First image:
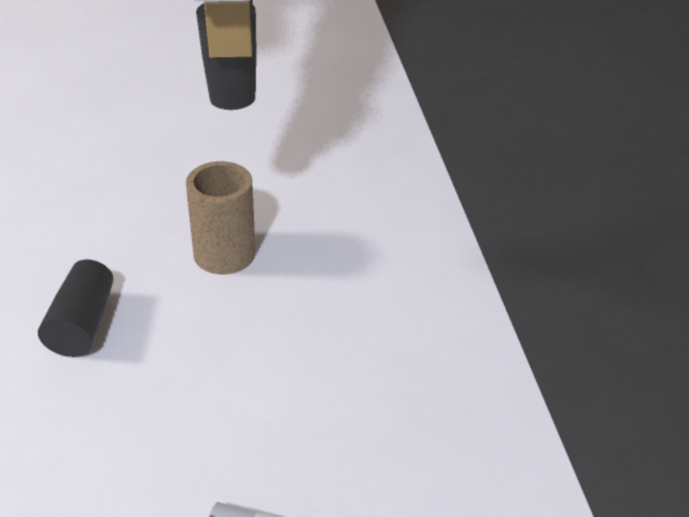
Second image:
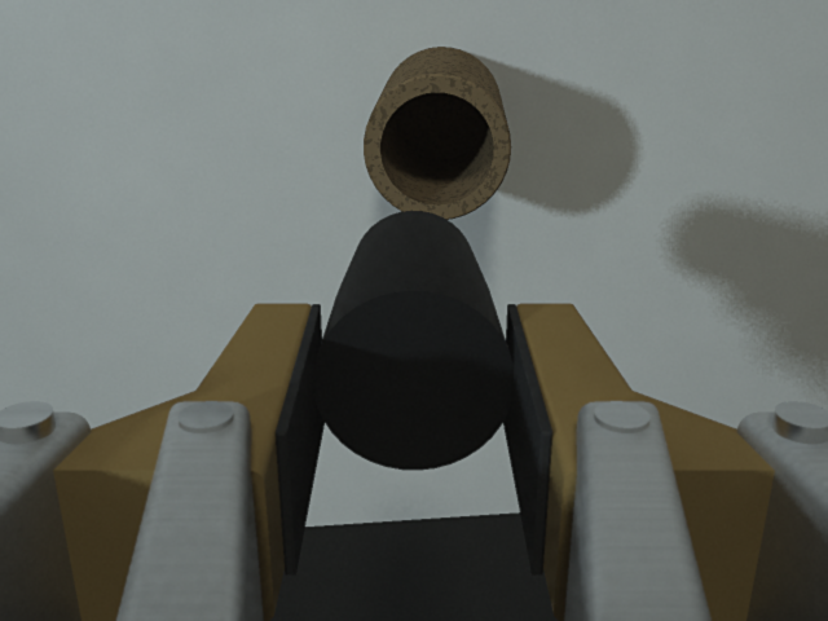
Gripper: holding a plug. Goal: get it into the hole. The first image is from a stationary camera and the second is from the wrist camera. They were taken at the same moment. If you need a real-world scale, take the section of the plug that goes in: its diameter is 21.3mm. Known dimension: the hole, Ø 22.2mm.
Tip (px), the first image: (232, 98)
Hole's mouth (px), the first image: (219, 180)
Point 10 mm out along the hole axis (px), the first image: (217, 162)
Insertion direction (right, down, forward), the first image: [-0.03, 0.74, 0.68]
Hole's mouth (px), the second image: (436, 150)
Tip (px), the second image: (413, 269)
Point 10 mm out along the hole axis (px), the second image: (435, 162)
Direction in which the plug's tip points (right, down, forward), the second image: [0.00, -0.38, 0.92]
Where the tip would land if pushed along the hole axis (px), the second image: (424, 190)
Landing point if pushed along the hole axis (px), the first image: (237, 183)
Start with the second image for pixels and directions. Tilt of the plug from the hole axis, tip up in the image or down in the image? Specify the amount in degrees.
Down, 1.1°
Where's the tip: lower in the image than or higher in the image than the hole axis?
Lower
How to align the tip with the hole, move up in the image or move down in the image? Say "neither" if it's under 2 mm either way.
Up
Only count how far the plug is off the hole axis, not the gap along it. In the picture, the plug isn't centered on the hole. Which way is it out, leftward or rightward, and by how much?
Leftward, 2.3 mm
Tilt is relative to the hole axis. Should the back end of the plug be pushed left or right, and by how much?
Left, 2.9°
